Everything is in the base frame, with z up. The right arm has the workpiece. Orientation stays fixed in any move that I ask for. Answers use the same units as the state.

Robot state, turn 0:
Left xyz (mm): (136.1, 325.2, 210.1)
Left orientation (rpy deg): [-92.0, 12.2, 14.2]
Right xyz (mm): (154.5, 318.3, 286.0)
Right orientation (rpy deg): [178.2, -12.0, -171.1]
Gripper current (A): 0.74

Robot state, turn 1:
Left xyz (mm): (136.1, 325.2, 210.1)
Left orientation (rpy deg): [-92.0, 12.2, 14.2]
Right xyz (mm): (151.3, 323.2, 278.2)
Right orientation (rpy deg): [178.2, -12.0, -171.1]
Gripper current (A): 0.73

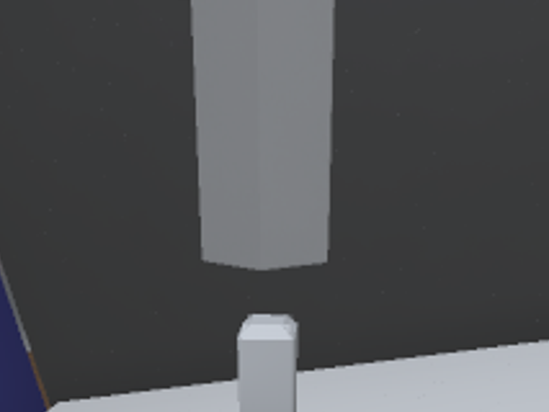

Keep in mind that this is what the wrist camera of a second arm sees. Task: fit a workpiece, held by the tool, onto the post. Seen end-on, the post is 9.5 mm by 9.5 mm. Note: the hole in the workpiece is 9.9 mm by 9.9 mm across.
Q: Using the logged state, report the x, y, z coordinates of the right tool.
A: (151.3, 323.2, 278.2)
